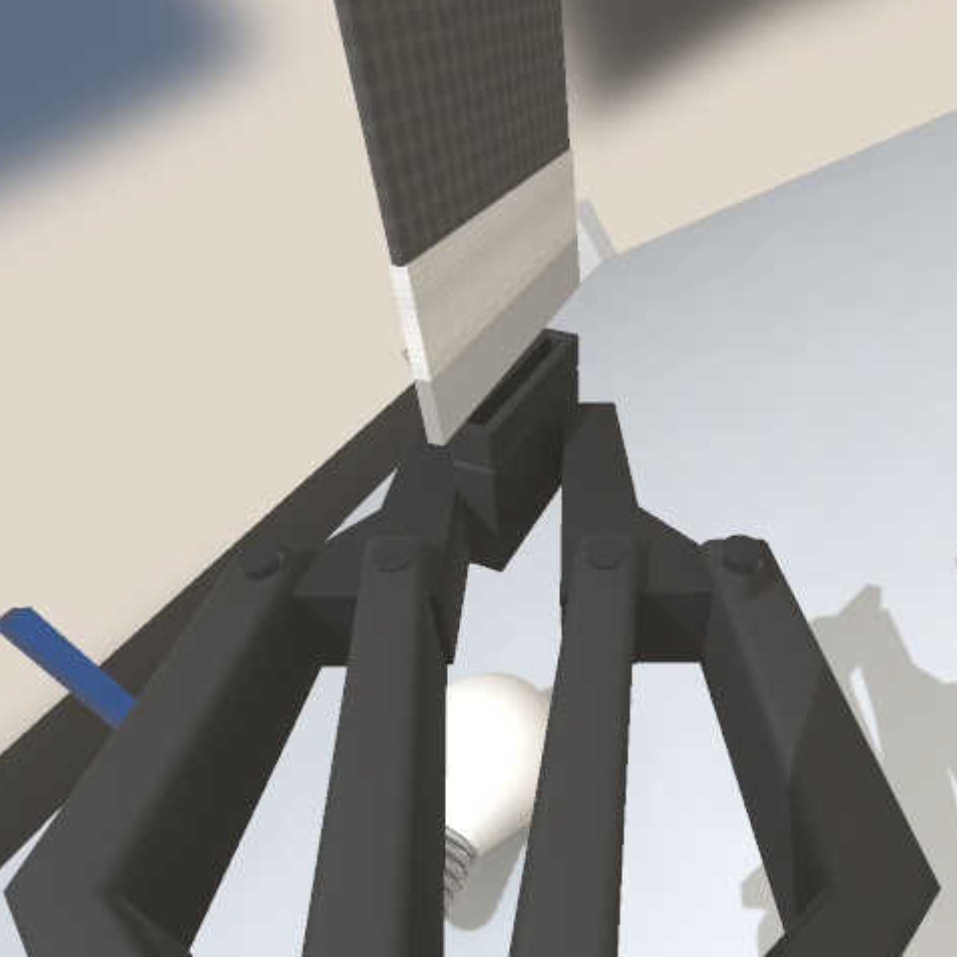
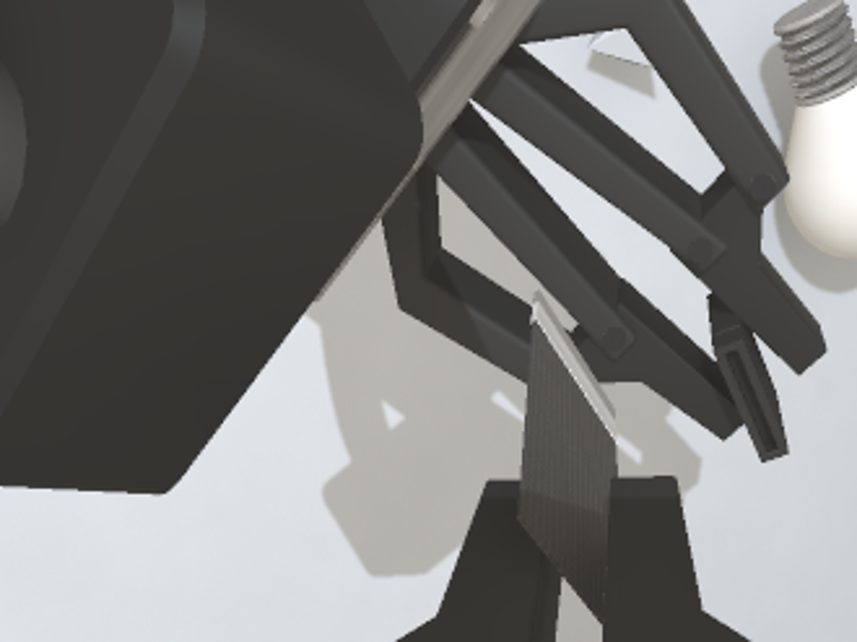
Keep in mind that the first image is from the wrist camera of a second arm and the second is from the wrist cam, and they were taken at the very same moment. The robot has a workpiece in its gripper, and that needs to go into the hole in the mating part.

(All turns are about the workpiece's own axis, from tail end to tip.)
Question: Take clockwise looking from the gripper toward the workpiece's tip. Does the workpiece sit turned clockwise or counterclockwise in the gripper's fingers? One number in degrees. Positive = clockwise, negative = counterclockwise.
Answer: -26

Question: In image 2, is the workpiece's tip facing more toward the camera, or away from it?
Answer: Away

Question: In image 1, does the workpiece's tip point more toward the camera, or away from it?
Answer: Away

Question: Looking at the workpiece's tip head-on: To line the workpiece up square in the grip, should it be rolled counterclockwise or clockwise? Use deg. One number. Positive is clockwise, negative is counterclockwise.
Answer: -26

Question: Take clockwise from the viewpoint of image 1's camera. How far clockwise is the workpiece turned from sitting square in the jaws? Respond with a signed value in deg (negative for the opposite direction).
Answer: -26
